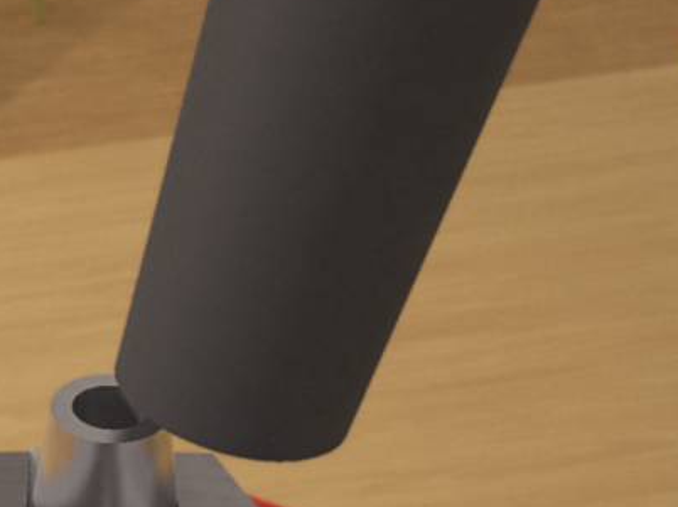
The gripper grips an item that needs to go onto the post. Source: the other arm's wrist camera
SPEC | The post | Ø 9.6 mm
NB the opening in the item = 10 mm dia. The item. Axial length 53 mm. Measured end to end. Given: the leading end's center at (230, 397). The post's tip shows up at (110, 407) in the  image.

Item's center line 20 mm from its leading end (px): (359, 23)
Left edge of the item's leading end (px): (113, 368)
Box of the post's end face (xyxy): [49, 373, 170, 443]
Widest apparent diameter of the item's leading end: 241 px
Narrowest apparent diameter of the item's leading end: 108 px
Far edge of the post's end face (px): (116, 374)
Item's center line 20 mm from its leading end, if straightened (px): (290, 23)
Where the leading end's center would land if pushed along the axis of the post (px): (225, 422)
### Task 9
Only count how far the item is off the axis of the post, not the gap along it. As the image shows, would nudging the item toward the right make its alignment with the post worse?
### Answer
Yes
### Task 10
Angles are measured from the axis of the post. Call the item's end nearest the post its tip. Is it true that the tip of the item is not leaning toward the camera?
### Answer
No
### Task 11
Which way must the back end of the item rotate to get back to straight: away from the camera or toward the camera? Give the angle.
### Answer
Toward the camera, 6°
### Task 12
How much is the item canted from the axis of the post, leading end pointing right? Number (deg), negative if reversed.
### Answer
-9
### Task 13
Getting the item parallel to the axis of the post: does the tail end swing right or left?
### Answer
Left
